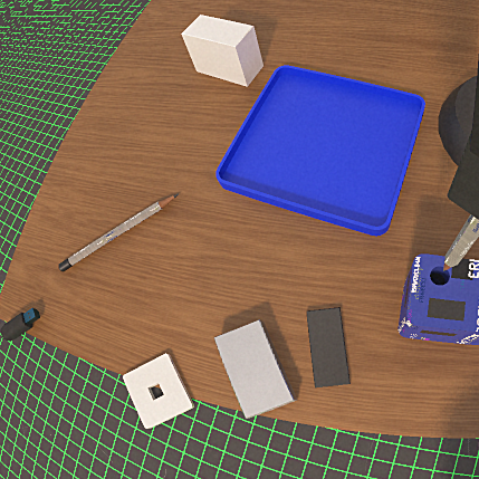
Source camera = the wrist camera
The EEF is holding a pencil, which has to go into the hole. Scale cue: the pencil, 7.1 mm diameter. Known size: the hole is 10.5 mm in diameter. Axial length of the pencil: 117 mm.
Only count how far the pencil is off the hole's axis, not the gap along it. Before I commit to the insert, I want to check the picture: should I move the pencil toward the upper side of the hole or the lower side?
Move it toward the upper side in the picture.
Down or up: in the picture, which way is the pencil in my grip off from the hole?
down
